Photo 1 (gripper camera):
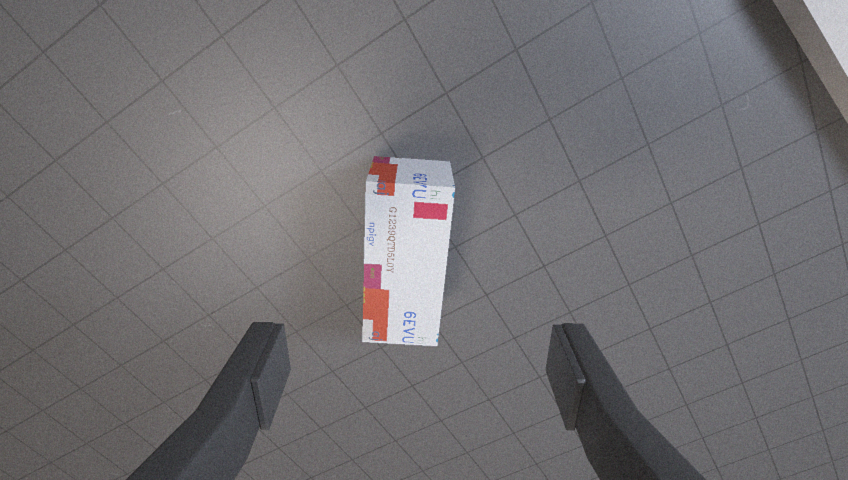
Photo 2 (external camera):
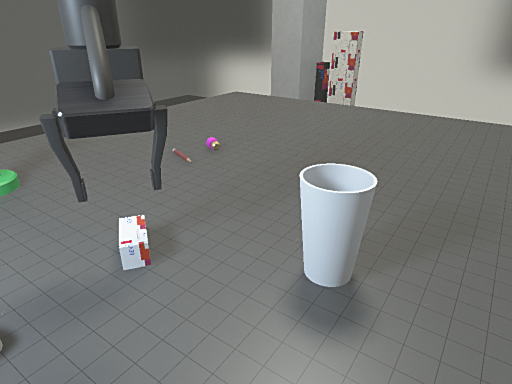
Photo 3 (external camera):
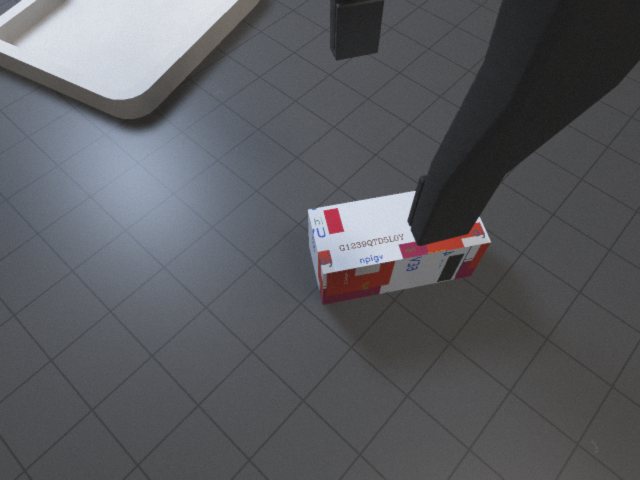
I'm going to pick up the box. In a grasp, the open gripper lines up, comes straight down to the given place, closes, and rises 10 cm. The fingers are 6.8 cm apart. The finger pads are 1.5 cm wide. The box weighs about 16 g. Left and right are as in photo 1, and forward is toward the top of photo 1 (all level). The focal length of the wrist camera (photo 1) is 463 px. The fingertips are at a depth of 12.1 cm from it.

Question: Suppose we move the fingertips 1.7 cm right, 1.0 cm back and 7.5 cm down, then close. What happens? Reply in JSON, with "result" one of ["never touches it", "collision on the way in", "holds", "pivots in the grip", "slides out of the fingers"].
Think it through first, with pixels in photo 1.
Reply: Open fingertips: [379, 246] and [542, 247]
Their height above the table: 0.8 cm
Way in: a finger hits the box at [374, 290].
Answer: {"result": "collision on the way in"}

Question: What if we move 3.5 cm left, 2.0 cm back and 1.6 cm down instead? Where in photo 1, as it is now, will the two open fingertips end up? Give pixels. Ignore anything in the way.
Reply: [197, 364] and [415, 365]

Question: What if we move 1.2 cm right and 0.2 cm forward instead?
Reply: [334, 339] and [596, 340]

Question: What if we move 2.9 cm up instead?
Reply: [251, 440] and [583, 440]

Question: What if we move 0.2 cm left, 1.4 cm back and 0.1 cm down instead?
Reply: [287, 383] and [534, 384]

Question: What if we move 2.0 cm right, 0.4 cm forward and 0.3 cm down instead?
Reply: [364, 328] and [622, 329]

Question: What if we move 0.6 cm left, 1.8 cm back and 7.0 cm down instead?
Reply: [321, 270] and [486, 271]

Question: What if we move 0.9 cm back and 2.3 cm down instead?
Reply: [310, 320] and [526, 320]
